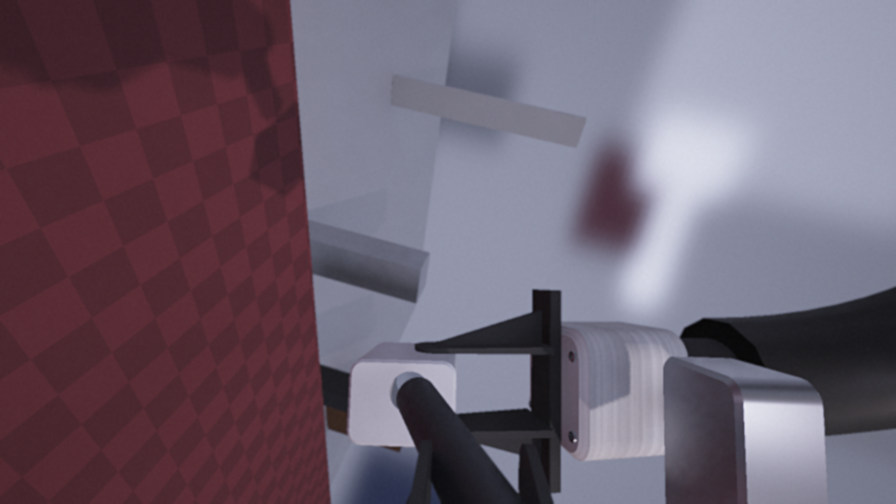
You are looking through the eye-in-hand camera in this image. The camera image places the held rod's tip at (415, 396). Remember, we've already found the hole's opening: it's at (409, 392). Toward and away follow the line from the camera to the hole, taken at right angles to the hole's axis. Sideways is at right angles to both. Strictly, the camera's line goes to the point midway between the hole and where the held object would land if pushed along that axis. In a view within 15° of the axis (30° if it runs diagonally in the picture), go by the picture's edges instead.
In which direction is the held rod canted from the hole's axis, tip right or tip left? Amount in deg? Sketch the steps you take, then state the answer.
Tip at (415, 396)
50 mm back along its center line: (465, 478)
If it were straight, that would be at (390, 462)
The difference has a component of 77.1 px right
At about 4.37 px/mm, that's 77.1 / 4.37 = 17.6 mm
Its rear end leans asin(17.6 / 50) = 21° that way, so its tip points left
=> 21 deg left
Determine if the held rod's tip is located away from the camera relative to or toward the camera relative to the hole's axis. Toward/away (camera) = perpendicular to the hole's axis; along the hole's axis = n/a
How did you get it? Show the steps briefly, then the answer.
Tip at (415, 396), hole at (409, 392)
Gap along the axis ≈ 13.6 mm
Pushed straight in, it lands at (419, 385)
Its miss has a component of 9.7 px toward the camera
Scale that way ≈ 2.6 px/mm
Offset = 9.7 / 2.6 = 3.7 mm
=> toward
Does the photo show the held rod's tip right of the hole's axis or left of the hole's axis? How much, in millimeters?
2.6 mm right
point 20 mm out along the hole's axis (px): (402, 409)
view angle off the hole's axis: 17 deg
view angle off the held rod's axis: 26 deg
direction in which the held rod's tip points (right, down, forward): [-0.33, -0.02, 0.94]
